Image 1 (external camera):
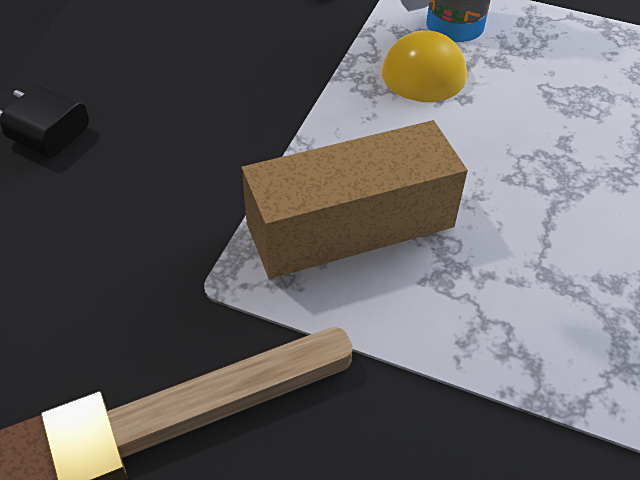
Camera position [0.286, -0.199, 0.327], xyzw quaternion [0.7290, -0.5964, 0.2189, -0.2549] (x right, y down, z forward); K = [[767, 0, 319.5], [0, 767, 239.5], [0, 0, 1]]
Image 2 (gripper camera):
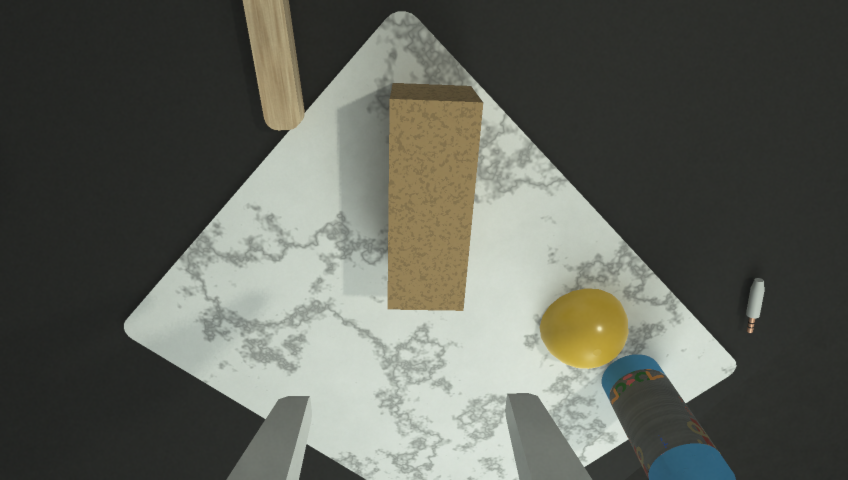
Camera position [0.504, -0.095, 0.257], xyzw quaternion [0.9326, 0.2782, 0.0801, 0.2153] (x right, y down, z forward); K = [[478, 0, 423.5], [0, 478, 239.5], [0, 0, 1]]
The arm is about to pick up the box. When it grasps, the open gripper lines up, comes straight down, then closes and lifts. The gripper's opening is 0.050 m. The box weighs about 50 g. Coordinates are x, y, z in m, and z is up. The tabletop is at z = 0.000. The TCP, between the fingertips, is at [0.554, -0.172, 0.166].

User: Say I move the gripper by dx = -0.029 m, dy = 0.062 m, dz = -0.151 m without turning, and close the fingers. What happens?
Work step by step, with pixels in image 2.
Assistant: Open fingertips: [376, 59] and [480, 60]
Their height above the table: 0.015 m
Way in: clear.
Between the pads: nothing. They close 0.009 m to the side of it.
Answer: The fingers miss it, and close on air.

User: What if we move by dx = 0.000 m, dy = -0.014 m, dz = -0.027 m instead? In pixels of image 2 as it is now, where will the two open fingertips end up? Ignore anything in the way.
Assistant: [305, 369] and [462, 367]

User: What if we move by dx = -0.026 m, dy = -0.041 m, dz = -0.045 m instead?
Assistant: [214, 352] and [355, 351]

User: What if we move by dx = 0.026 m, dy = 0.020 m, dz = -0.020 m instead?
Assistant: [434, 343] and [603, 341]

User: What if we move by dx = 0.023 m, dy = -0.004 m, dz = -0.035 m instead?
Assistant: [385, 360] and [533, 359]

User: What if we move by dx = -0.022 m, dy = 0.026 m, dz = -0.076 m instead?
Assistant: [328, 179] and [464, 179]

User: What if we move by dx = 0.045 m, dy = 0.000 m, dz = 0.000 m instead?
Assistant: [456, 468] and [631, 465]

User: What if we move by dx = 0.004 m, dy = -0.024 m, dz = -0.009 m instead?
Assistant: [290, 439] and [461, 436]

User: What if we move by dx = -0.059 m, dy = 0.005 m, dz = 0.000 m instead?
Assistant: [81, 284] and [312, 283]
